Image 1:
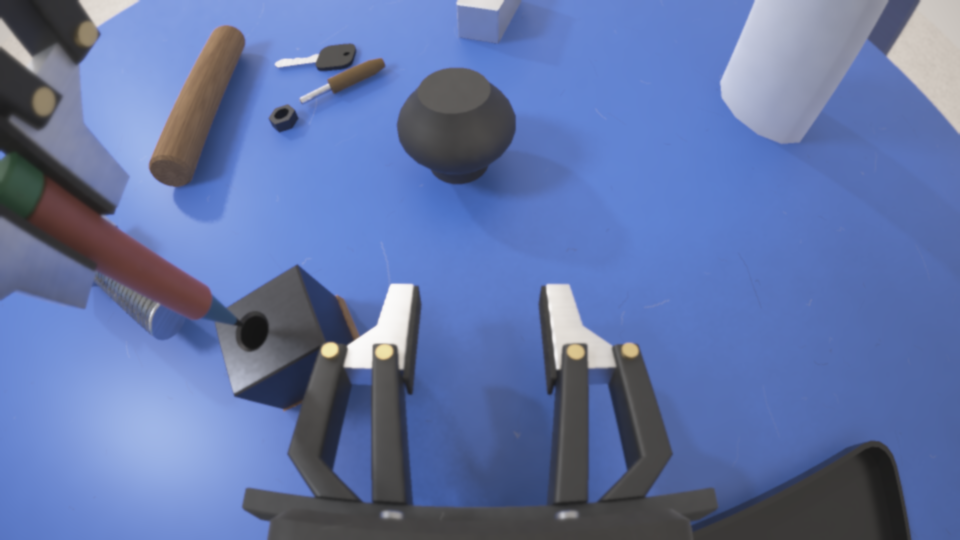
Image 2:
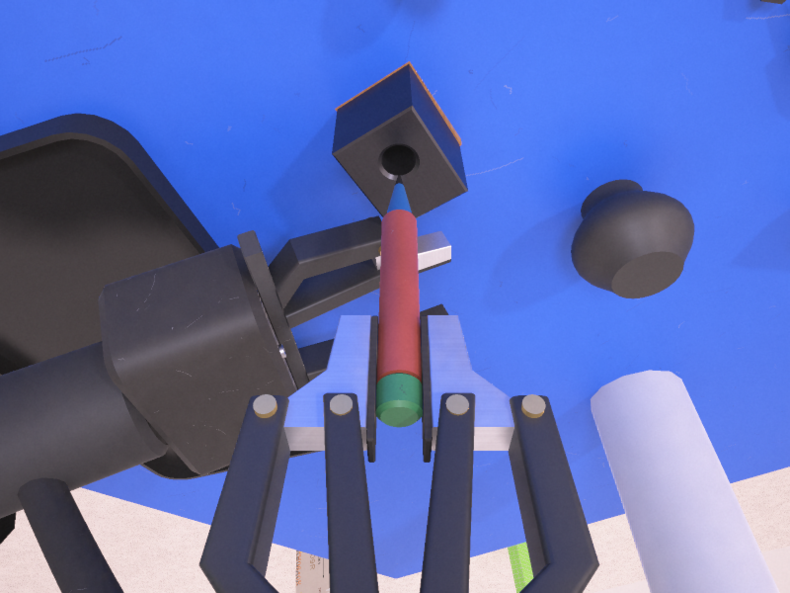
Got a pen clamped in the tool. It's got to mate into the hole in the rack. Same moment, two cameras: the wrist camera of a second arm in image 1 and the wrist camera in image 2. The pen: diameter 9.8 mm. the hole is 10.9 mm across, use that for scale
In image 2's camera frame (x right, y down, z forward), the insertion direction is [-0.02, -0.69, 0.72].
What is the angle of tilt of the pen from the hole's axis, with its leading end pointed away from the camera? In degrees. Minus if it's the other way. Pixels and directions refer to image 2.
-3

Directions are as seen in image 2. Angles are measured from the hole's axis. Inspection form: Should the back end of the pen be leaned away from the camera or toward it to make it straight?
The back end should be leaned 3° toward the camera.

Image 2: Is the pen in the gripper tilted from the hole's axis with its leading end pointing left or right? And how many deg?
1° right
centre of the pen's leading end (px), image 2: (399, 176)
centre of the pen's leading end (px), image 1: (242, 325)
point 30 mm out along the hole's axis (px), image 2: (400, 219)
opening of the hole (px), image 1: (251, 331)
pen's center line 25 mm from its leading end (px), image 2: (399, 229)
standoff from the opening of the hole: 6.4 mm
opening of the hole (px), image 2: (398, 162)
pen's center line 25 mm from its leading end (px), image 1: (191, 298)
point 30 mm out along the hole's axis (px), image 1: (189, 298)
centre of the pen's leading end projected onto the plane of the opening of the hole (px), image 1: (254, 331)

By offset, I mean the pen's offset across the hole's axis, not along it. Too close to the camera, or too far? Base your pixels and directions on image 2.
Too far.

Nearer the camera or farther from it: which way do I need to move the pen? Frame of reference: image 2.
Nearer the camera.
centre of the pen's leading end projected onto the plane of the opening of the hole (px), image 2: (398, 165)

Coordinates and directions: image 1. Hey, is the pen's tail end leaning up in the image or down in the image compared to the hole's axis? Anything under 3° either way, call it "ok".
ok

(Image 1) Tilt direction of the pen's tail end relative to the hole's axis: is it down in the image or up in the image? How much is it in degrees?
0°
